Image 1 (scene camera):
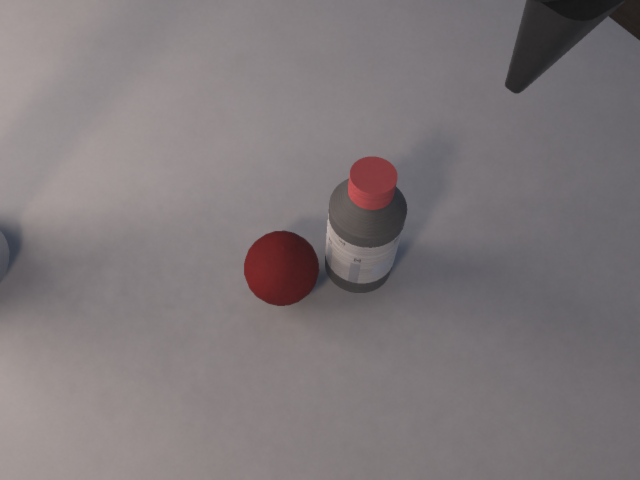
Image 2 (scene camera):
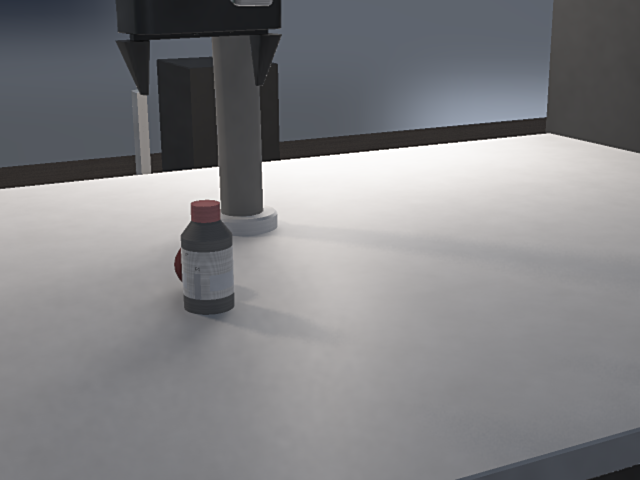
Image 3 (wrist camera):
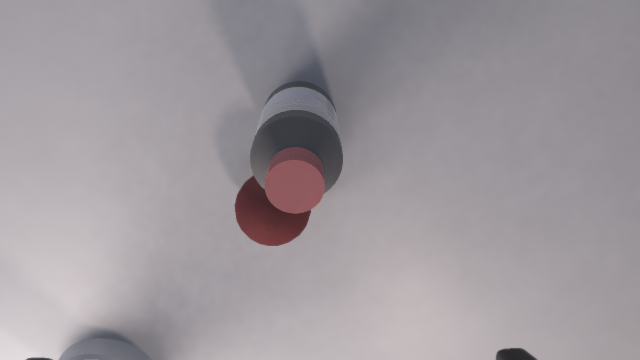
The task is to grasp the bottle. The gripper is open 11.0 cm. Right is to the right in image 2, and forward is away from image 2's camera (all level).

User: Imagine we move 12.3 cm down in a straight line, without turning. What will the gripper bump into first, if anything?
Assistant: Nothing
